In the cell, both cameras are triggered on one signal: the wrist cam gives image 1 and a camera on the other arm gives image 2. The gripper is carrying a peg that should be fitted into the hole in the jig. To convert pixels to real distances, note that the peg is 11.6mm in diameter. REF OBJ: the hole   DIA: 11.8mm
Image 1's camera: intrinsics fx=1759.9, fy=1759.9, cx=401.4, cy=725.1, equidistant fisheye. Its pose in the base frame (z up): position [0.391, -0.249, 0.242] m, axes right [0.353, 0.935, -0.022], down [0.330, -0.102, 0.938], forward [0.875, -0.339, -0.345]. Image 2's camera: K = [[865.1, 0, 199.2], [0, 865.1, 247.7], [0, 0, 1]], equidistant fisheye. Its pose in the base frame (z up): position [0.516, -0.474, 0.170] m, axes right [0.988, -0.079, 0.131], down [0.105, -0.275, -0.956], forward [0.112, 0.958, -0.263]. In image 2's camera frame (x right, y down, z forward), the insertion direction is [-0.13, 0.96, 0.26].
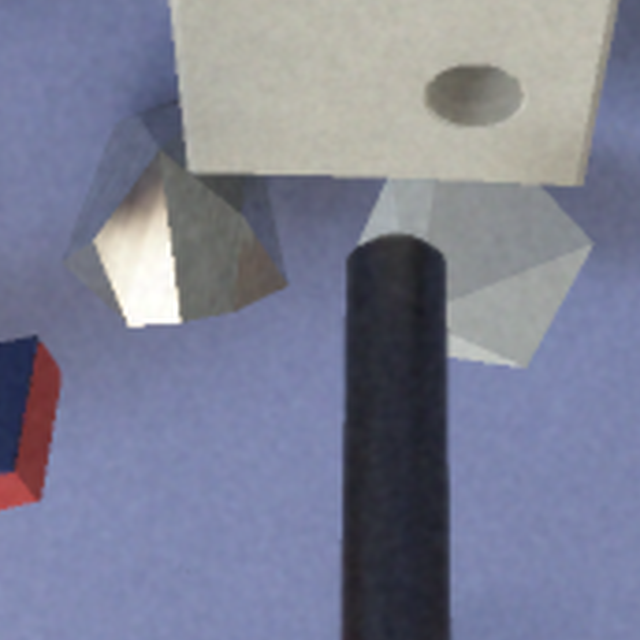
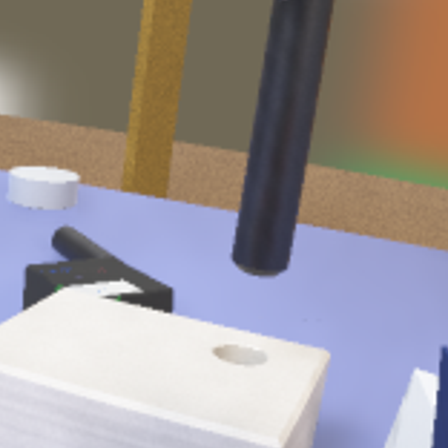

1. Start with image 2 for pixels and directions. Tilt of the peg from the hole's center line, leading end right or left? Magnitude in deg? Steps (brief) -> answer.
Leading end at (258, 270)
50 mm back along its center line: (300, 19)
If it were straight, that would be at (296, 18)
The difference has a component of 4.4 px right
At about 5.28 px/mm, that's 4.4 / 5.28 = 0.8 mm
Its back end leans asin(0.8 / 50) = 1° that way, so its leading end points left
=> 1° left
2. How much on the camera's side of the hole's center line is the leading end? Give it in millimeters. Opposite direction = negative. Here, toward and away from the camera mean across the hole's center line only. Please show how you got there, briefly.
Image 2: leading end at (258, 270), hole at (240, 353)
Image 1: leading end at (396, 252), hole at (475, 98)
Let g be the gap along the axis, d the offset away from image 2's camera, and s the offset to the right in image 2
s ≈ 1.0 mm
In image 2 it looks 16.8 mm out along the axis: 0.93 g + 0.37 d = 16.8
In image 1 it looks -9.1 mm across the axis (right is positive): 0.99 d + 0.14 s = -9.1
Solving: g = 21.8 mm, d = -9.3 mm
=> +9.3
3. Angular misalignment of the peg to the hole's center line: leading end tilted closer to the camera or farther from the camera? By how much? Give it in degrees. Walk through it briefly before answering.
If it were straight, the peg would be seen about 74° from end-on
It's seen about 75° from end-on
Its back end leans 75 - 74 = 1° farther from the camera, so its leading end points closer to the camera
=> 1° closer
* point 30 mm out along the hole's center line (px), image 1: (474, 300)
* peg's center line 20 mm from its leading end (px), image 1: (396, 401)
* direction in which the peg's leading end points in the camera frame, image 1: [0.00, -0.94, 0.33]
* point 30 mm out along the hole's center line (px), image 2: (261, 220)
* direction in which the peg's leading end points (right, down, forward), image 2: [-0.15, 0.96, 0.25]
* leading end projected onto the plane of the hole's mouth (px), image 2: (242, 370)
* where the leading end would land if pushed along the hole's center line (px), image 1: (400, 110)
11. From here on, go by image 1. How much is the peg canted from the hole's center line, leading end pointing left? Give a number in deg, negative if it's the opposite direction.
+1
